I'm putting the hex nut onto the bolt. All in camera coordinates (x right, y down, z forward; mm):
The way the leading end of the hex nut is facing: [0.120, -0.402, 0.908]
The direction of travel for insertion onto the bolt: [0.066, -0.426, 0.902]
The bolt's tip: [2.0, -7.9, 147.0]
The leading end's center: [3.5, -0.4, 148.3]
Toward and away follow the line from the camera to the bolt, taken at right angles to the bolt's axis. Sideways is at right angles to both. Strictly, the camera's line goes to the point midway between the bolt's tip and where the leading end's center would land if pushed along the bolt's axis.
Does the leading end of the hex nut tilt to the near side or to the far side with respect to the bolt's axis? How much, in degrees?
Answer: Far side, 1 degree

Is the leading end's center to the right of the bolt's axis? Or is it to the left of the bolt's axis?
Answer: Right

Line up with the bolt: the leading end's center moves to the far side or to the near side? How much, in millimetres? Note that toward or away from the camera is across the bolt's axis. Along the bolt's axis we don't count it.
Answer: Near side, 7 mm

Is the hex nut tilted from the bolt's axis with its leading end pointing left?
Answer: No
